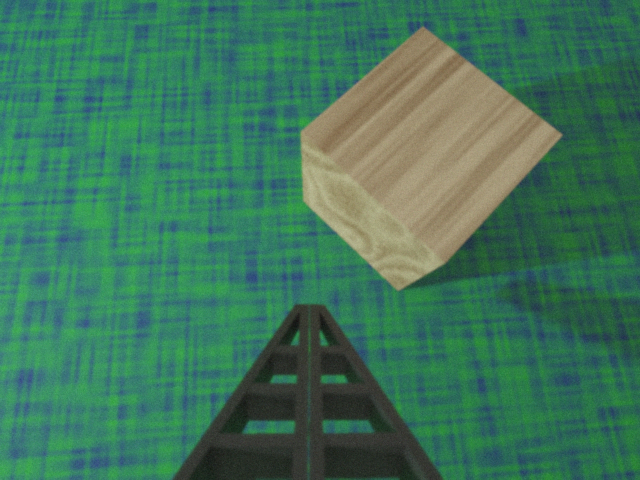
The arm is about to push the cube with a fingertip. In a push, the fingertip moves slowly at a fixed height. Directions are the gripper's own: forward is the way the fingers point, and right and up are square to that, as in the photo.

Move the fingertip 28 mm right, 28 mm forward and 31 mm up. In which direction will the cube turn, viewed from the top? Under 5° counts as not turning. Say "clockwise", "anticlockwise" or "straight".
straight
